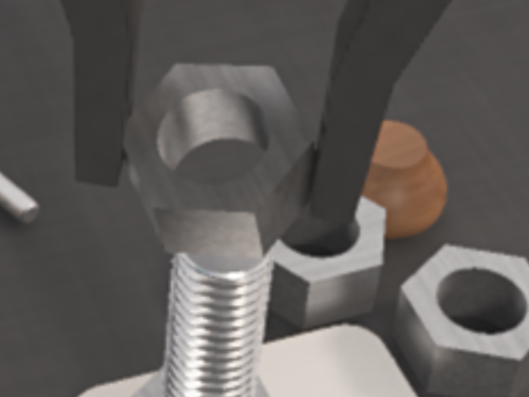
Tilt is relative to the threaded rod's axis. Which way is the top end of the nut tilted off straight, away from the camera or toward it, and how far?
Toward the camera, 15 degrees
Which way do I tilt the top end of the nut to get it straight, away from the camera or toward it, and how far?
Away from the camera, 15 degrees
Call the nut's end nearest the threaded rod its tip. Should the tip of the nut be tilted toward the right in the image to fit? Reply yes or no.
no
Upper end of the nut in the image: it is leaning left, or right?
left
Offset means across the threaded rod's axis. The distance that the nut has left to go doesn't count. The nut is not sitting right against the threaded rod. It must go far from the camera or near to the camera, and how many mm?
Far from the camera, by 0.8 mm.
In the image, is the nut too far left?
Yes
